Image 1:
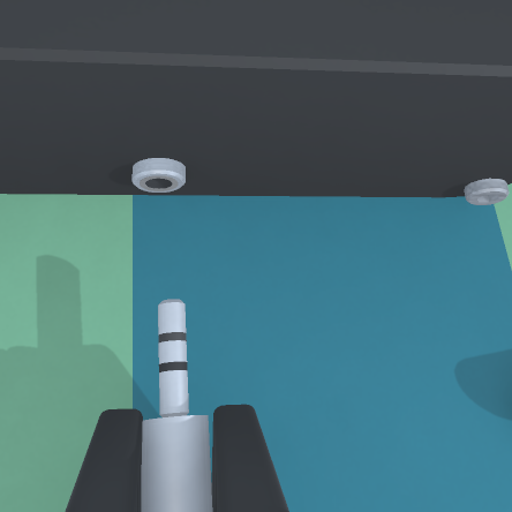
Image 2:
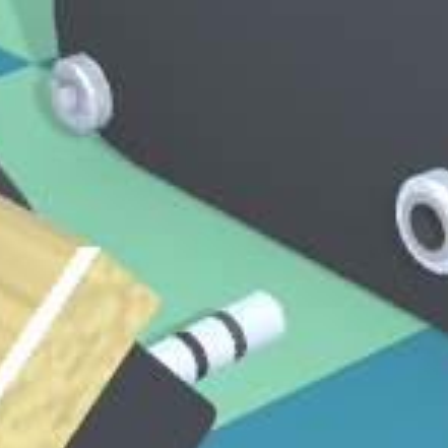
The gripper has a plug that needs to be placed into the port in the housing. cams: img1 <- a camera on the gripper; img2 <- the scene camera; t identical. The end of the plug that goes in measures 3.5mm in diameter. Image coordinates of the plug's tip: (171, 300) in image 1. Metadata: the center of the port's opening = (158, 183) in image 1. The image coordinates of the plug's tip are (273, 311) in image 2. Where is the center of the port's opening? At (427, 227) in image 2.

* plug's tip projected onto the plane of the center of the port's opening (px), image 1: (173, 184)
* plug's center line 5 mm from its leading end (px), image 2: (220, 339)
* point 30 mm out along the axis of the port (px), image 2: (100, 361)

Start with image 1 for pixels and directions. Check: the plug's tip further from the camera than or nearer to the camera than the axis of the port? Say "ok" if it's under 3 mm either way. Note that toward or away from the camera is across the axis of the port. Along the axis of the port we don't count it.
ok

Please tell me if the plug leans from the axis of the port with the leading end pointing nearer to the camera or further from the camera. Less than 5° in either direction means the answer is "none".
none

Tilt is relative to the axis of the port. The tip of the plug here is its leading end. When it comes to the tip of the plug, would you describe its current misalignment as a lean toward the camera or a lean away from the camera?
Toward
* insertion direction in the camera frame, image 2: [0.81, -0.26, 0.52]
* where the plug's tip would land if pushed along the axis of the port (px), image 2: (446, 239)

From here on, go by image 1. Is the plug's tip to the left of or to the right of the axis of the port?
right
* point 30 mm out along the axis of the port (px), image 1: (152, 415)
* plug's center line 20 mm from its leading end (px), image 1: (176, 474)

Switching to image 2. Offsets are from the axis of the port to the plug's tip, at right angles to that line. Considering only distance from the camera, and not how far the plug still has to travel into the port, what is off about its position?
It is too close to the camera

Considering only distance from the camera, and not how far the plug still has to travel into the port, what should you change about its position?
Move it farther from the camera

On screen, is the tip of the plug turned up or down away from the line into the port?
up

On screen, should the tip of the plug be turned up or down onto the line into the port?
down
